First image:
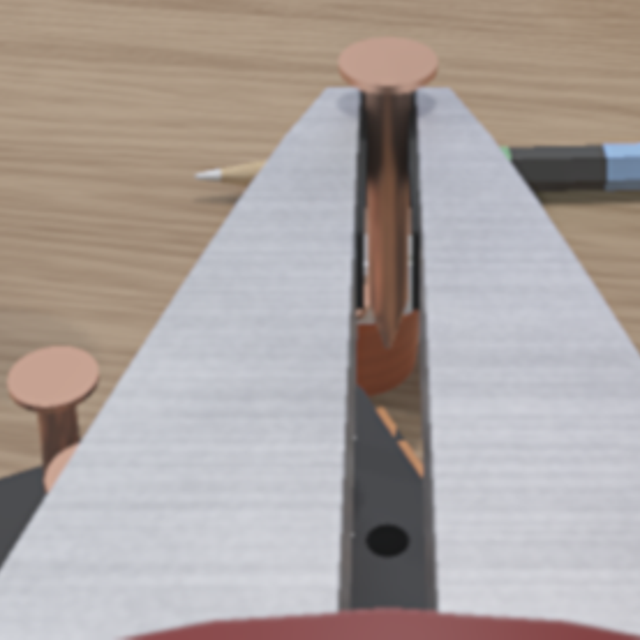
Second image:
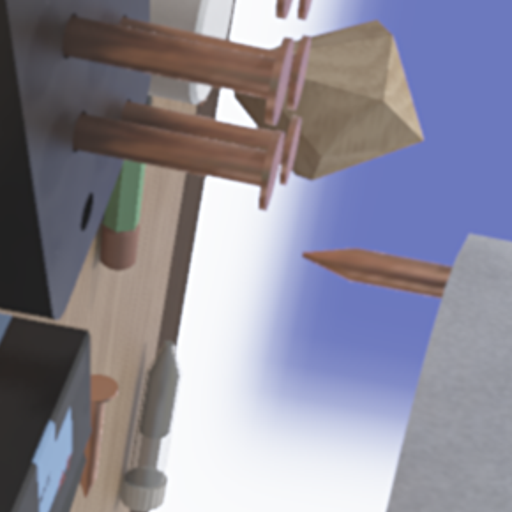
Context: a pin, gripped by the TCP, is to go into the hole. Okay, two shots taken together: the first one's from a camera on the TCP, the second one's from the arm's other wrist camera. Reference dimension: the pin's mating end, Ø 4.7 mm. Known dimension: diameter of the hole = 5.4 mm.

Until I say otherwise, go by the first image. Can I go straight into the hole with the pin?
Yes. It's lined up and straight, so push it straight in.
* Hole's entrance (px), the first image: (387, 540)
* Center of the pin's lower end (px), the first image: (388, 347)
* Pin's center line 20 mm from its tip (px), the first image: (388, 198)
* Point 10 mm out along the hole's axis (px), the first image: (388, 477)
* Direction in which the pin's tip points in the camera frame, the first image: [0.00, 0.91, 0.42]
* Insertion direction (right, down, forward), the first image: [0.00, 0.91, 0.42]
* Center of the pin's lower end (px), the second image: (302, 254)
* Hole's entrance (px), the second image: (87, 212)
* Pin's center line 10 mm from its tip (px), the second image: (374, 268)
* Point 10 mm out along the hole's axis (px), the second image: (161, 226)
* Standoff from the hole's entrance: 29.2 mm
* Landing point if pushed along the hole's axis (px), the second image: (87, 211)
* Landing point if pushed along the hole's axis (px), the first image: (387, 540)
